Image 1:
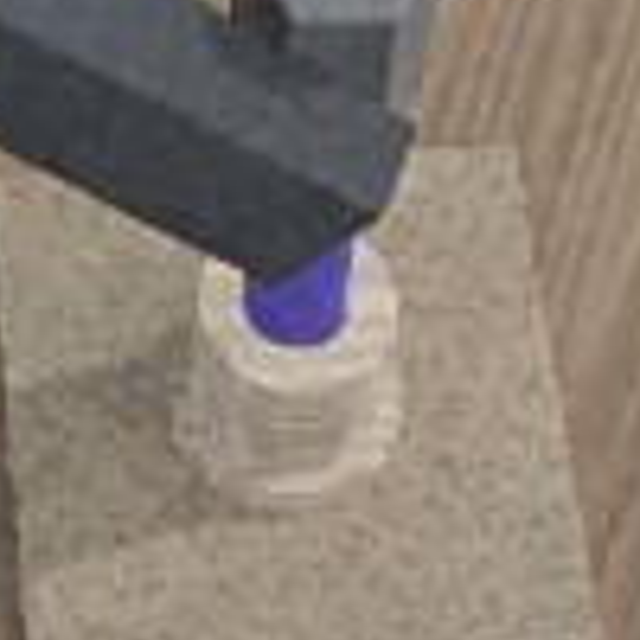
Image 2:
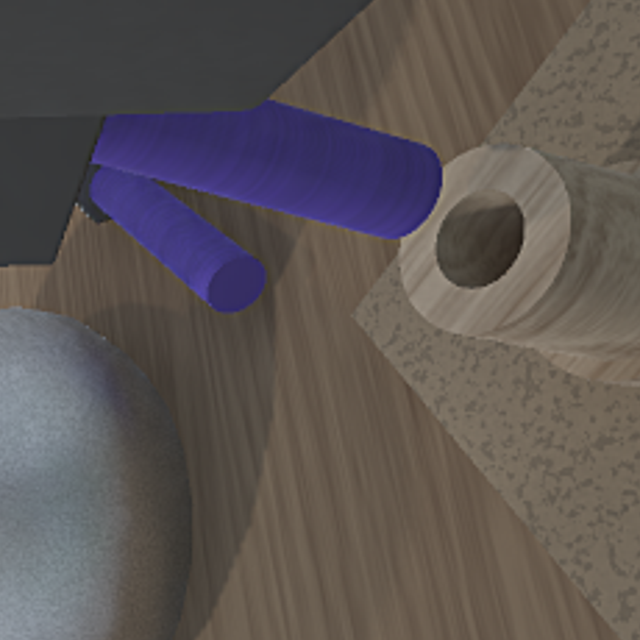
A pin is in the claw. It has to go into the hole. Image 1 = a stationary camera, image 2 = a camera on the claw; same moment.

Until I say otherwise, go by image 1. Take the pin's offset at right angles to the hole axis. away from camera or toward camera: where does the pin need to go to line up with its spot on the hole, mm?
away from camera, 4 mm

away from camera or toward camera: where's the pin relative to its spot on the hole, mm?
toward camera, 4 mm

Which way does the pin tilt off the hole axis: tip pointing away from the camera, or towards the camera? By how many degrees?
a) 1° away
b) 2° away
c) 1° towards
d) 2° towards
b
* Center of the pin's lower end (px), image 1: (293, 301)
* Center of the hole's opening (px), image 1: (297, 302)
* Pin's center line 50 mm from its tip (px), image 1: (326, 47)
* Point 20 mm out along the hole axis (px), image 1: (312, 203)
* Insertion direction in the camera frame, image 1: [0.04, 0.57, 0.82]
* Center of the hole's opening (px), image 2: (478, 239)
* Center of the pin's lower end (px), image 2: (401, 191)
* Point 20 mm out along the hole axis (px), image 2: (311, 201)
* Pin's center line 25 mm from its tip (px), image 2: (181, 130)
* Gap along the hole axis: 8 mm
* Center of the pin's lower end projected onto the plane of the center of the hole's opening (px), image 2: (464, 206)
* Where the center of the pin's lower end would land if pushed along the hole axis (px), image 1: (287, 339)

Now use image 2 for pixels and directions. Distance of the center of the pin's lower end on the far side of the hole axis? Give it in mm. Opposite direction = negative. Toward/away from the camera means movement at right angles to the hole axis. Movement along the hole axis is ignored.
3

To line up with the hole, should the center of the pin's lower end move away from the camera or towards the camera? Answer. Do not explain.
Towards

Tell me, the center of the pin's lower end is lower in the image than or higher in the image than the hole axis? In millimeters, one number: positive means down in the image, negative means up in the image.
-3

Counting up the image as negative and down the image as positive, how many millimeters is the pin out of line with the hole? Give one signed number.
-3 mm

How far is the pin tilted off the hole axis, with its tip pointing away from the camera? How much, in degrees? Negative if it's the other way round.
-2

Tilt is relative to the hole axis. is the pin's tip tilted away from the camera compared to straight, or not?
no
